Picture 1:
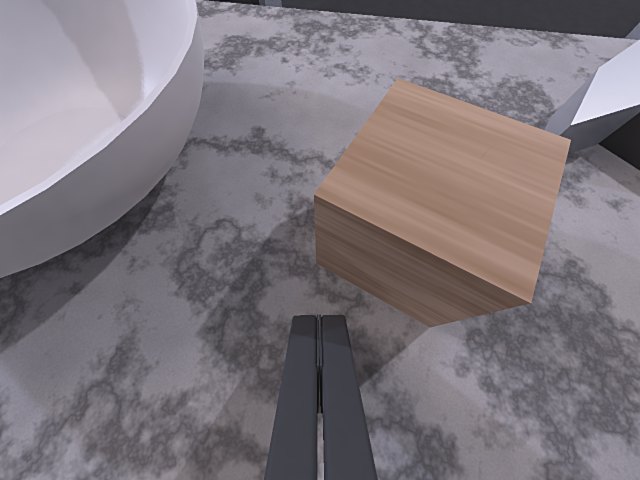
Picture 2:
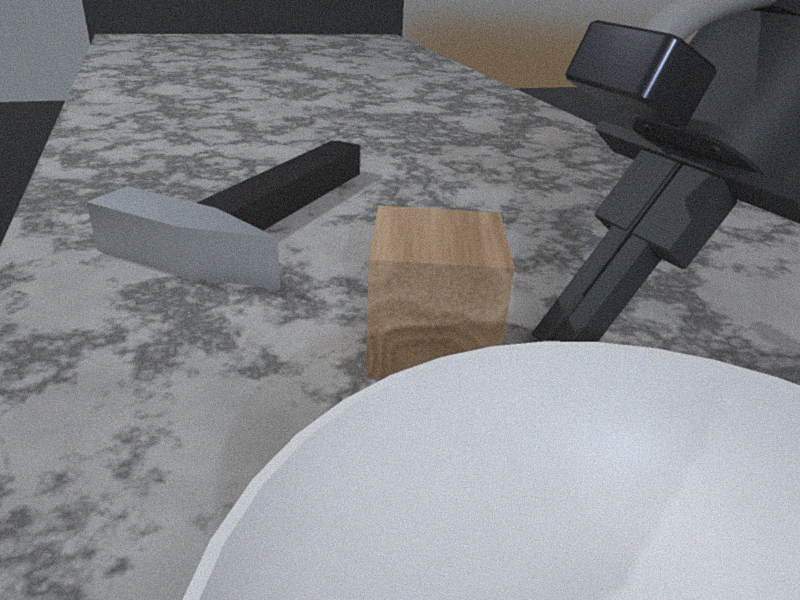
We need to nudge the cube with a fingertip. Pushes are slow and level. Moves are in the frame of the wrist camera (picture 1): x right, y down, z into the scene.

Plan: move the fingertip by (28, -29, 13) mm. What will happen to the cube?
It slides along with almost no turn.

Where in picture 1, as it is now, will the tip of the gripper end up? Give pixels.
(379, 260)

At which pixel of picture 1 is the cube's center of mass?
(415, 215)

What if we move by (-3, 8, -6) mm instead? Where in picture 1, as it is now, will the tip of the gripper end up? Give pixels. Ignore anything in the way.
(311, 361)
